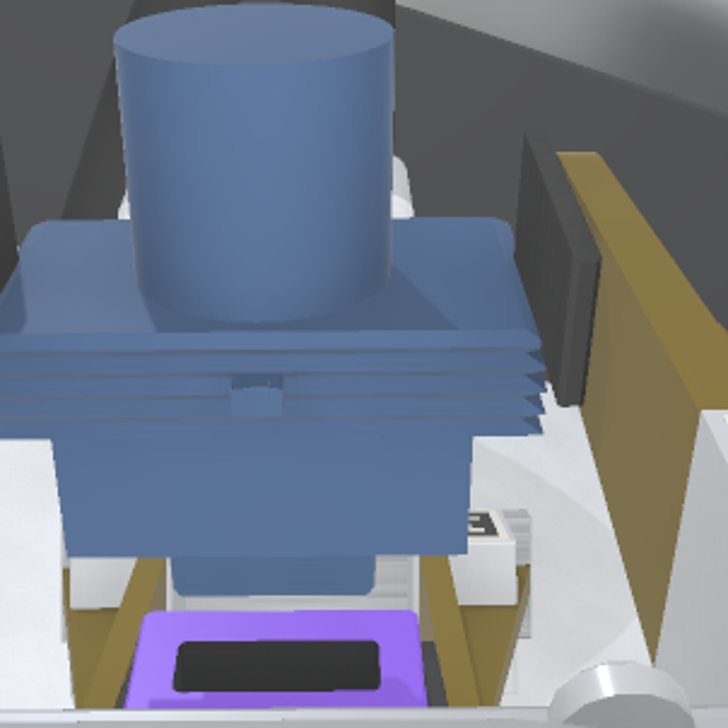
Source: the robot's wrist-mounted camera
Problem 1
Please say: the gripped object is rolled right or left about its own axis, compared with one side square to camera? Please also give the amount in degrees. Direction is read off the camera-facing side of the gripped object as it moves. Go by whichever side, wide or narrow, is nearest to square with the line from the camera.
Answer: 4 degrees left

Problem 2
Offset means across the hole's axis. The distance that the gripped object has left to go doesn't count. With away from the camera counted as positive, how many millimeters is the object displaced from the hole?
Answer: 3.5 mm

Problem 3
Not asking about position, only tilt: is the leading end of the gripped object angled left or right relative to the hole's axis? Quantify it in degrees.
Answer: 0 degrees

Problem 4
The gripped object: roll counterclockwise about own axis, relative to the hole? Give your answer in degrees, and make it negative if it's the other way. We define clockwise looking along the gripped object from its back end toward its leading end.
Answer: 0

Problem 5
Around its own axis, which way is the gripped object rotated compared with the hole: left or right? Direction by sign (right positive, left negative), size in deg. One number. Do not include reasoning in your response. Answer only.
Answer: 0

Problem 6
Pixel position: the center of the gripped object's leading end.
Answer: (275,576)

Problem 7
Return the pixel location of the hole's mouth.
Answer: (277,665)

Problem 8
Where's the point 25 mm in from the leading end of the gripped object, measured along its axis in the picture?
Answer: (268,395)

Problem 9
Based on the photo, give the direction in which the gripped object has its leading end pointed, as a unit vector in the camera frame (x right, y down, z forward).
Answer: [0.01, 0.92, 0.39]

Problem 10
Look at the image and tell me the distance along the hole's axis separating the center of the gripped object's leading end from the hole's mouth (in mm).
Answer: 10.2

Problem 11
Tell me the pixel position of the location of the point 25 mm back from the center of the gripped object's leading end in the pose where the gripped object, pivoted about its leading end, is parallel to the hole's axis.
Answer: (269,396)

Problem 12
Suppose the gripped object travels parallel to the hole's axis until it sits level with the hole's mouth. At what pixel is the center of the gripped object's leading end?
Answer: (277,641)
